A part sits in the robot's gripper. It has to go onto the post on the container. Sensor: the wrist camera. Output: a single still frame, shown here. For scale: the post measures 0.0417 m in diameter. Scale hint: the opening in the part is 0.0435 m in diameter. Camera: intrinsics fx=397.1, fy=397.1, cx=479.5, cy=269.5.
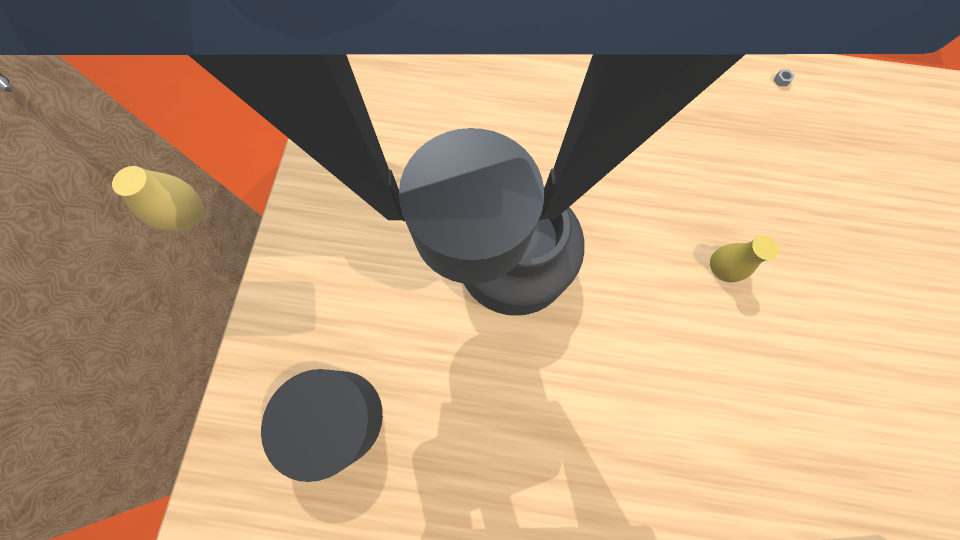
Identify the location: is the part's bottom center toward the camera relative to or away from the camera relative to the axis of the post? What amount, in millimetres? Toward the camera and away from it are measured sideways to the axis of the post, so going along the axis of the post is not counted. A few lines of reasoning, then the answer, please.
Bottom at x=472, y=226, post at x=526, y=223
Gap along the axis ≈ 19.1 mm
Pushed straight on, it lands at x=472, y=242
Its miss has a component of 28.5 px toward the camera
Scale that way ≈ 2.06 px/mm
Offset = 28.5 / 2.06 = 13.8 mm
So: toward, 13.8 mm
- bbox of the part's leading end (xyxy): [412, 174, 530, 283]
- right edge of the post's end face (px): x=569, y=230
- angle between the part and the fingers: 0°
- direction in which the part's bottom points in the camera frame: [-0.01, 0.28, 0.96]
